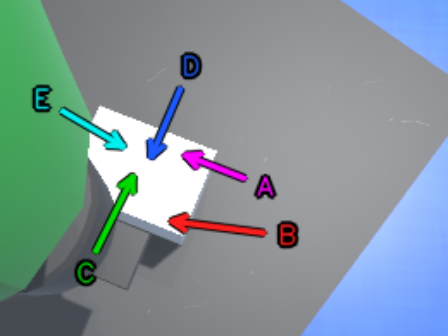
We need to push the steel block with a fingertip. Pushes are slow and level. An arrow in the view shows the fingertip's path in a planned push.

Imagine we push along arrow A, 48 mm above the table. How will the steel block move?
It slides, and turns counterclockwise by about 10° (seen from above).
